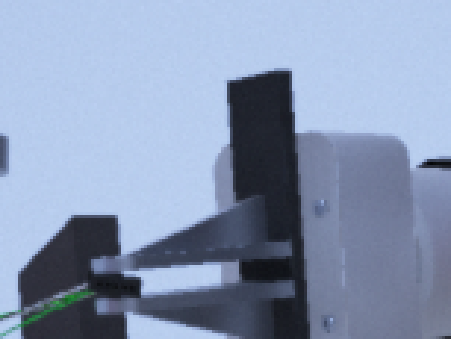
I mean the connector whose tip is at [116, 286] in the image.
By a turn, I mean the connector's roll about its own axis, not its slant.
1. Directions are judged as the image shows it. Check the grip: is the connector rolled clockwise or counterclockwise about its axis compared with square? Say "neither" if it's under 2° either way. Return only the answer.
Clockwise

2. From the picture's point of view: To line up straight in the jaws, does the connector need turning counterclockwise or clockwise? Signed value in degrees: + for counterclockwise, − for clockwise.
12

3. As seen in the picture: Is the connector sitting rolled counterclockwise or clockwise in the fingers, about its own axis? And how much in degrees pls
12° clockwise
